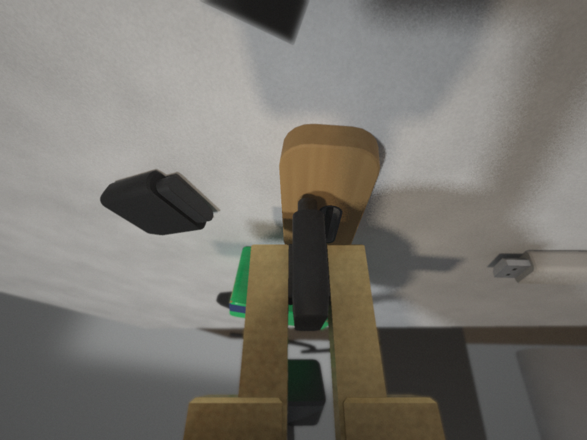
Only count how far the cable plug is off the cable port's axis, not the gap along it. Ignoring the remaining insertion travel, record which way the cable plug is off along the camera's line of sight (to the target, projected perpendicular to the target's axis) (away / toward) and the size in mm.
Toward, 8.1 mm

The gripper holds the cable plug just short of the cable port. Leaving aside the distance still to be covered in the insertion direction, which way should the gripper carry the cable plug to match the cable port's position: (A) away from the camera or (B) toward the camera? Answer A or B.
A

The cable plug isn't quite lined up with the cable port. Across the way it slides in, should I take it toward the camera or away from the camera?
away

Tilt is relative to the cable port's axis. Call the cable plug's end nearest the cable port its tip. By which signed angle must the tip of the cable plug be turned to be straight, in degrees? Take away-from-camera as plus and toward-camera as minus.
+3°

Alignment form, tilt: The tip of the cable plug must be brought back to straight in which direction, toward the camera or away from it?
The tip must be brought back 3° away from the camera.

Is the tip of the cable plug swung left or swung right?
It's swung left.

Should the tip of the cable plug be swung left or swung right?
It should be swung right.

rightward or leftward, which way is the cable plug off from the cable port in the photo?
leftward

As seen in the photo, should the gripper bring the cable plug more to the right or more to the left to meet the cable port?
It should bring it more to the right.
